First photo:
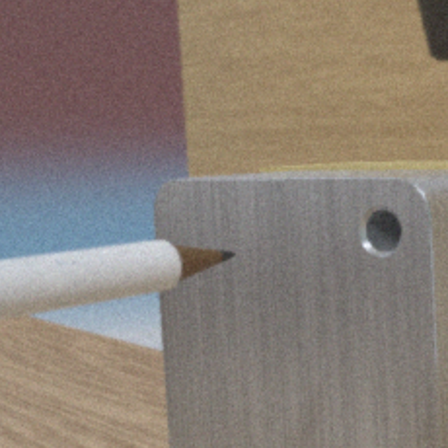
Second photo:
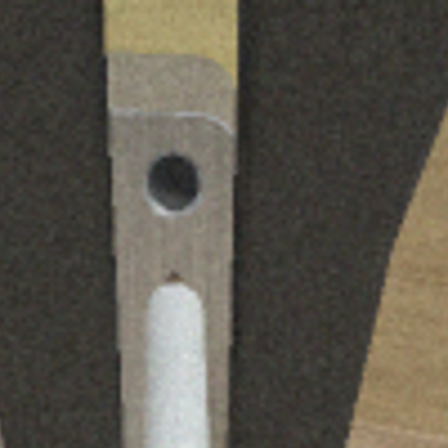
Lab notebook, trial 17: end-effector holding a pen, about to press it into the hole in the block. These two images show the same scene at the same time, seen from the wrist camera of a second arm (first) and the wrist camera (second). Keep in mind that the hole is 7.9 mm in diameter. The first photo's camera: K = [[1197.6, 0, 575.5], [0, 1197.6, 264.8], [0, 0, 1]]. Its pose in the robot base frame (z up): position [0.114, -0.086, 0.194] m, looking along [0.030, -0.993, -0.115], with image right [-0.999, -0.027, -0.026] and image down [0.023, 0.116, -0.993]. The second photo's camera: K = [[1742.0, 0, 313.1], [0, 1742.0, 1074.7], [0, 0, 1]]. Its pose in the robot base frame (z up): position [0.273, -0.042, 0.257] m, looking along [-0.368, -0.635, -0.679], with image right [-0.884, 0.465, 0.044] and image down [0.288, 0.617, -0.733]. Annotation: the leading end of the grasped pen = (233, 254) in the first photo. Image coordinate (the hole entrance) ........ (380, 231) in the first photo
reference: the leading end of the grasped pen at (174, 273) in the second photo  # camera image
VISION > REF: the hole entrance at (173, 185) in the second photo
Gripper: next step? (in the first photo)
It's lined up and straight, so guide it straight in.
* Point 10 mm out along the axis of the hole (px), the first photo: (347, 236)
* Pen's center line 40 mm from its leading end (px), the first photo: (11, 288)
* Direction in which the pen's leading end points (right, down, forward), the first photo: [0.43, -0.11, 0.89]
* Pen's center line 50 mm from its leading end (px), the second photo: (175, 423)
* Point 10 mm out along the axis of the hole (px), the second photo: (173, 205)
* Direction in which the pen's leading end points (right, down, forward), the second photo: [-0.06, -0.68, 0.73]
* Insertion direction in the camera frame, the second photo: [-0.06, -0.68, 0.73]
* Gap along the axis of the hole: 39.1 mm
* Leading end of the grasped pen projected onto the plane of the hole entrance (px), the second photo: (173, 185)
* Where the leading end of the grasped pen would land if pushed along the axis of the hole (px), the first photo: (380, 231)
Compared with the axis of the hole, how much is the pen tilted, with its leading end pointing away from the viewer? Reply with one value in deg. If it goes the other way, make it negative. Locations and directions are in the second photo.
0.0
